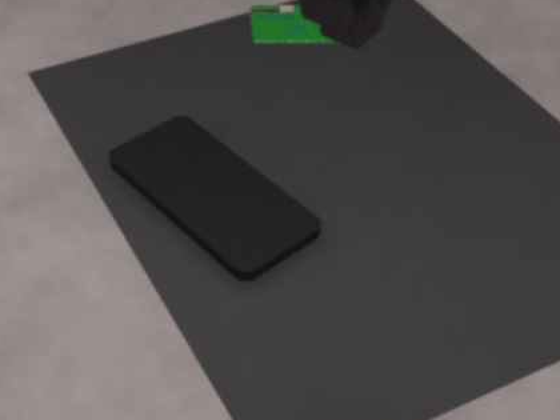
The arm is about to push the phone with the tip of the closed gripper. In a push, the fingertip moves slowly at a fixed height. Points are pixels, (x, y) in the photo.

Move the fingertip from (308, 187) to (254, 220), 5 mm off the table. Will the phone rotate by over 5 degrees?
Yes.
